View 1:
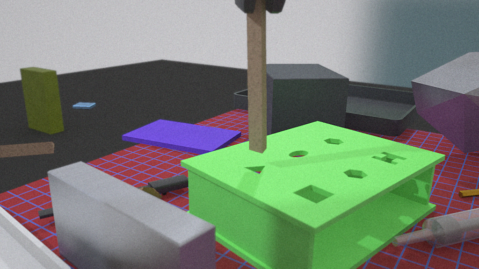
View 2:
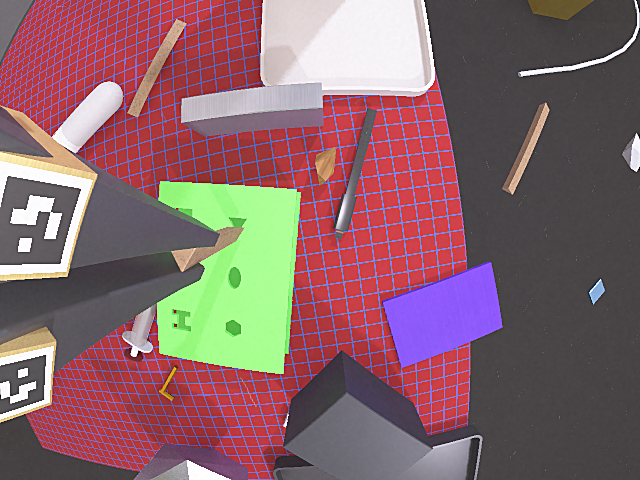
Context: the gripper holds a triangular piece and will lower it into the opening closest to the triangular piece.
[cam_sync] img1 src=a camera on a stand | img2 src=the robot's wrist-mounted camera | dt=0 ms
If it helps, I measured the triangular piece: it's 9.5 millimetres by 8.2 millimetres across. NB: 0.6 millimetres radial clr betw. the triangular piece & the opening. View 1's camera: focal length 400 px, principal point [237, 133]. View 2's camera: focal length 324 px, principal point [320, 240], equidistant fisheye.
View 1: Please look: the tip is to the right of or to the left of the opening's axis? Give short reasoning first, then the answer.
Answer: Tip at [259, 150], opening at [256, 168]
Gap along the axis ≈ 8.3 mm
Pushed straight in, it lands at [258, 165]
Its miss has a component of 2.7 px right
Scale that way ≈ 1.98 px/mm
Offset = 2.7 / 1.98 = 1.4 mm
Answer: Right

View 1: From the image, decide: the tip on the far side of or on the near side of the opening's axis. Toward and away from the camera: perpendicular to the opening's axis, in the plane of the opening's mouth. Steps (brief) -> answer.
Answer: View 1: tip at [259, 150], opening at [256, 168]
View 2: tip at [236, 231], opening at [237, 223]
Let g be the gap along the axis, d the offset away from view 1's camera, and s the offset to the right in view 1
s ≈ 1.3 mm
In view 1 it looks 9.3 mm out along the axis: 0.92 g + 0.39 d = 9.3
In view 2 it looks 4.5 mm across the axis (down is positive): 0.87 d + 0.5 s = 4.5
Solving: g = 8.2 mm, d = 4.4 mm
Answer: Far side

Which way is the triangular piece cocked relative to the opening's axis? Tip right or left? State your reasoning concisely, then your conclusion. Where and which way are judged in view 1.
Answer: Tip at [259, 150]
50 mm back along its center line: [258, 49]
If it were straight, that would be at [262, 50]
The difference has a component of 4.1 px left
At about 2.13 px/mm, that's 4.1 / 2.13 = 1.9 mm
Its rear end leans asin(1.9 / 50) = 2° that way, so its tip points right
Answer: Right

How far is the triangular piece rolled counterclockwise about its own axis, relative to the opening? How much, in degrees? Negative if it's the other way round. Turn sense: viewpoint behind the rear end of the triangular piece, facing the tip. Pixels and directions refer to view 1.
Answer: 1

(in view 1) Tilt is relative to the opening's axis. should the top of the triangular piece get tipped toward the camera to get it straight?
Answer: yes
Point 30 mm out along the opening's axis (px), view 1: [257, 111]
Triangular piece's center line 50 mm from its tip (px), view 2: [212, 242]
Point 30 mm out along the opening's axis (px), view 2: [221, 226]
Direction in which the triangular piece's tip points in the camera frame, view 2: [-0.05, -0.11, 0.99]
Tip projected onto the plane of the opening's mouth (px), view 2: [240, 230]

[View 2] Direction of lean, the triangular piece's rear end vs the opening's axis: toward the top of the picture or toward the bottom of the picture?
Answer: Down
